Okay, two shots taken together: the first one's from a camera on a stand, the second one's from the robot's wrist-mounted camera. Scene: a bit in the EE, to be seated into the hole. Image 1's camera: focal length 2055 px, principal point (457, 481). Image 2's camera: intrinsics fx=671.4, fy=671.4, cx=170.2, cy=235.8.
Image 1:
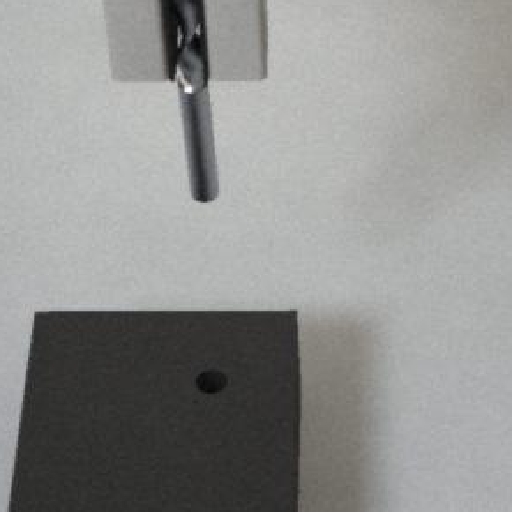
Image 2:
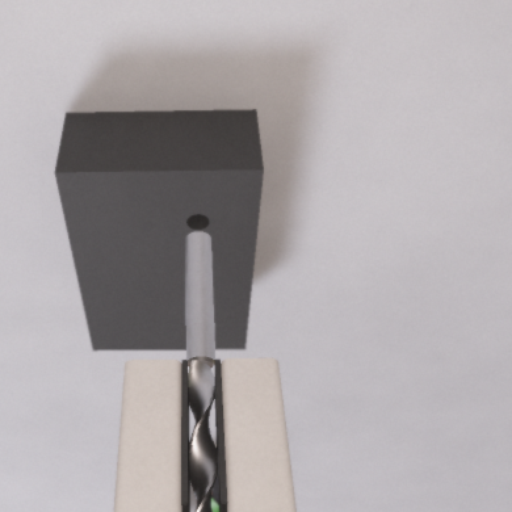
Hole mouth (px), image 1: (211, 381)
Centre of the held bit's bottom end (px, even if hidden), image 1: (205, 193)
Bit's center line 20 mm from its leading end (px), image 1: (195, 105)
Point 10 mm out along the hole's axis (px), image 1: (207, 340)
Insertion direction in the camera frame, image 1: [-0.03, 0.62, 0.79]
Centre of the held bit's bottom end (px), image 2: (198, 237)
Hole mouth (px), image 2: (198, 222)
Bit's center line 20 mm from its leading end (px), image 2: (200, 334)
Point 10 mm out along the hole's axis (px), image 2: (198, 255)
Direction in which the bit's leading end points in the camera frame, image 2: [0.01, -0.79, 0.61]
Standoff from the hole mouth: 22.7 mm
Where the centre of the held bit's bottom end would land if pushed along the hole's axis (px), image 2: (196, 154)
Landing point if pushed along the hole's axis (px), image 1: (214, 290)
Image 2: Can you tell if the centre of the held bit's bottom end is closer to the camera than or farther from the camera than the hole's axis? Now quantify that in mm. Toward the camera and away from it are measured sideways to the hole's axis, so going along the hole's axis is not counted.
20.4 mm closer
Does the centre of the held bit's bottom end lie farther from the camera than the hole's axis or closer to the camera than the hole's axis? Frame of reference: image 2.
Closer
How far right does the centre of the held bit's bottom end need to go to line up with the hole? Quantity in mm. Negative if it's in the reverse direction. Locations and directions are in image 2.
0.0
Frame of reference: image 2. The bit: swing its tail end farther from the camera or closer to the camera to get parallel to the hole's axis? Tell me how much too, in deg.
4.2 deg closer
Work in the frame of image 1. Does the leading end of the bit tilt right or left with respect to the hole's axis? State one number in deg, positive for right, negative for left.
0.4
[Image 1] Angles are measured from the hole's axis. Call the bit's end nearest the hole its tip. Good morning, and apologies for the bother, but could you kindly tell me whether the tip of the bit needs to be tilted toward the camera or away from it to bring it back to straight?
Toward
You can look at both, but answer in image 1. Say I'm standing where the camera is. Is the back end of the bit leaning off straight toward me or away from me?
Toward
